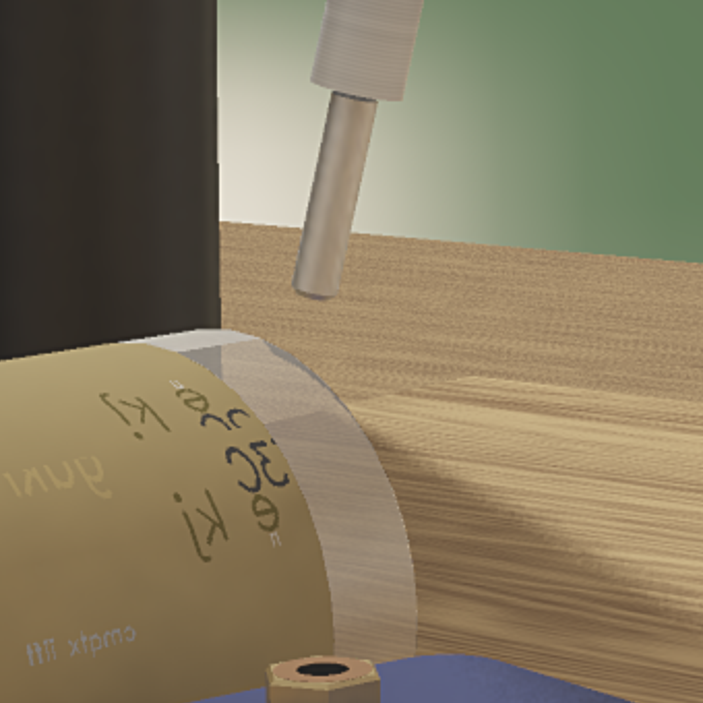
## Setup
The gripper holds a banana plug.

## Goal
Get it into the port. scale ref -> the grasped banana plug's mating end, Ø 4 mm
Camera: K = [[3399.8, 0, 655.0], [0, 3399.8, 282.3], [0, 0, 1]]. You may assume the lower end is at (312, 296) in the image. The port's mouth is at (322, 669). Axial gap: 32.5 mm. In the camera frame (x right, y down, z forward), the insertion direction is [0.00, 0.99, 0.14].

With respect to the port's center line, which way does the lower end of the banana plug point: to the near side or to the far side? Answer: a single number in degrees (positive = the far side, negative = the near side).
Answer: 2

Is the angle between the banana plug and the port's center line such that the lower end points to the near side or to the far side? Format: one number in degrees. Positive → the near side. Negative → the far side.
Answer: -2

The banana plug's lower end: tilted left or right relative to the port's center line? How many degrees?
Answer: 13° left

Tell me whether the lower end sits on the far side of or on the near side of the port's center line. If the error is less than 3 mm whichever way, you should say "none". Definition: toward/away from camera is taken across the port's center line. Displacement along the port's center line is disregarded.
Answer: none
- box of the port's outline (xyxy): [295, 663, 349, 676]
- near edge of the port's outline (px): (322, 676)
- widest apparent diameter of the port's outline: 53 px
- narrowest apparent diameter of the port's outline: 13 px
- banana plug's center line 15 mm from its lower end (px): (349, 124)
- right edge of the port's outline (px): (349, 668)
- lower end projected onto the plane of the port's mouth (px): (319, 669)
